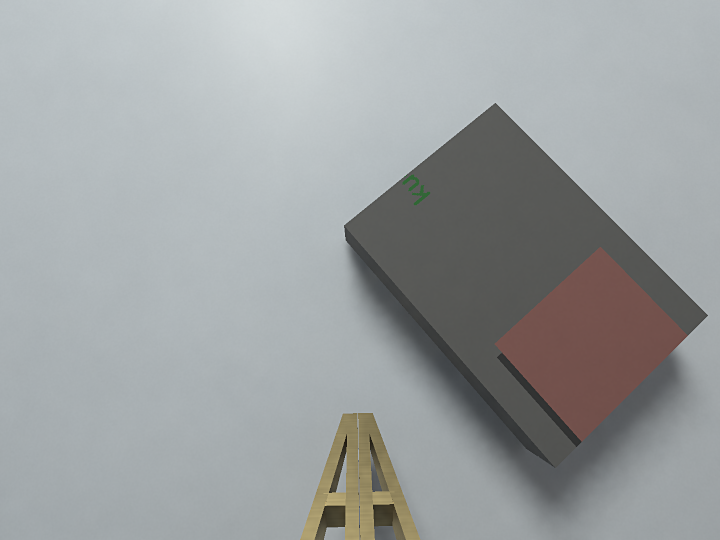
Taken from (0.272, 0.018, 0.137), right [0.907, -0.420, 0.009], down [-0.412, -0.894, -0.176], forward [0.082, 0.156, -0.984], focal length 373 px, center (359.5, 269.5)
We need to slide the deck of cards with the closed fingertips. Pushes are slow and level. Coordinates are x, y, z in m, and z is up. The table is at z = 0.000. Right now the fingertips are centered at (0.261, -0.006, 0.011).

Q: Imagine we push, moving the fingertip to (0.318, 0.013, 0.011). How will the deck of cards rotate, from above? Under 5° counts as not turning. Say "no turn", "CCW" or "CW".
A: no turn

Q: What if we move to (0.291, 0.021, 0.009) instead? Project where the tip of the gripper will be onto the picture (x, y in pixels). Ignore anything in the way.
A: (404, 303)

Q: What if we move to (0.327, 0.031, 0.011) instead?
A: (484, 233)

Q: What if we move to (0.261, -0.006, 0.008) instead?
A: (357, 416)
